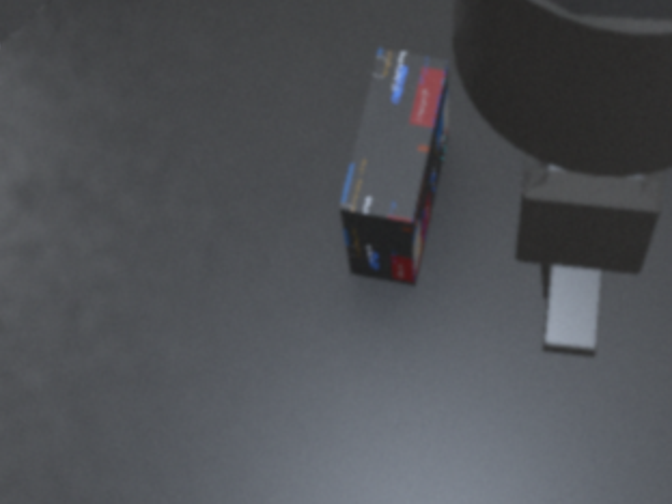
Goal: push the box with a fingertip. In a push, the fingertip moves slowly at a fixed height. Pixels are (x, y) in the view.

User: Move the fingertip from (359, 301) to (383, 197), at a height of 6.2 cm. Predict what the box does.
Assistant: It slides along with almost no turn.
